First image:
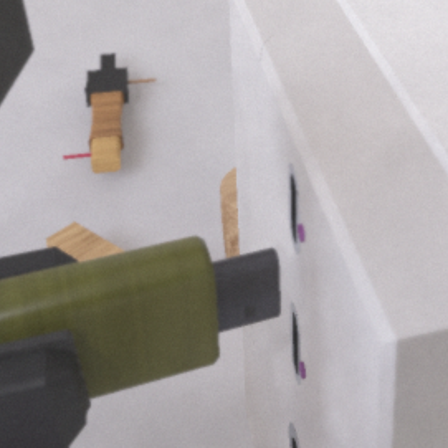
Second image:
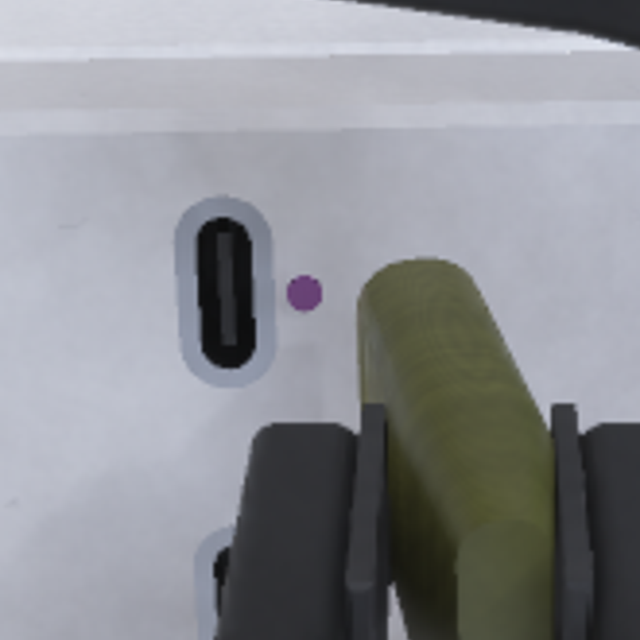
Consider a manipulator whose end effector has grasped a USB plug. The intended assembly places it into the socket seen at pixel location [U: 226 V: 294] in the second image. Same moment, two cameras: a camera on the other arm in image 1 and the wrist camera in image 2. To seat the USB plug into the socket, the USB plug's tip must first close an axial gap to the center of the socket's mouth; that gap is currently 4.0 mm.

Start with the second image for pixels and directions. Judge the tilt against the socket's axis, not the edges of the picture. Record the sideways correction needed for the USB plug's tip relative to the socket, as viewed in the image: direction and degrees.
Right, 5°

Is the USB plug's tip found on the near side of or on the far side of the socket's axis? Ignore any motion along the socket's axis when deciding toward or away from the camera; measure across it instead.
far side

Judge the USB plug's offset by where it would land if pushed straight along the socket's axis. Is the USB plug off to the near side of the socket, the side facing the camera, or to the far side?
far

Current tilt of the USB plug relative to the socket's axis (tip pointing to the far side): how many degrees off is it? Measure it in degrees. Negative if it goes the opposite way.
0
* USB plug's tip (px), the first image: [277, 281]
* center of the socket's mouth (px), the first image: [294, 209]
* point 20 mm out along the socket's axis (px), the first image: [108, 241]
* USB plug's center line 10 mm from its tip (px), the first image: [180, 306]
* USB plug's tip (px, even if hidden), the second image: [402, 339]
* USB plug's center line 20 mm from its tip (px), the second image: [459, 492]
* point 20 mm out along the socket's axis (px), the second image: [210, 436]
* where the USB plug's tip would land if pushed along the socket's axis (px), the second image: [399, 314]
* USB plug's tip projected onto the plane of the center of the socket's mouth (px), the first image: [315, 274]
